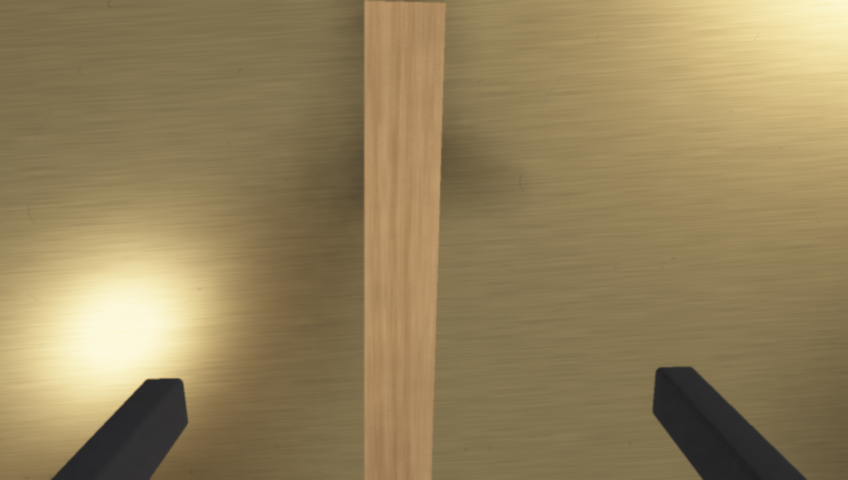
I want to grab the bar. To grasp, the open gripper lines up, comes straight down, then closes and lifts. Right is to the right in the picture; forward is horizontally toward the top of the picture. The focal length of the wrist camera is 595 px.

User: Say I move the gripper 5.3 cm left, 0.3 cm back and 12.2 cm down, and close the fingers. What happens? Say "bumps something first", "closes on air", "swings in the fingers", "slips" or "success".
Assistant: bumps something first
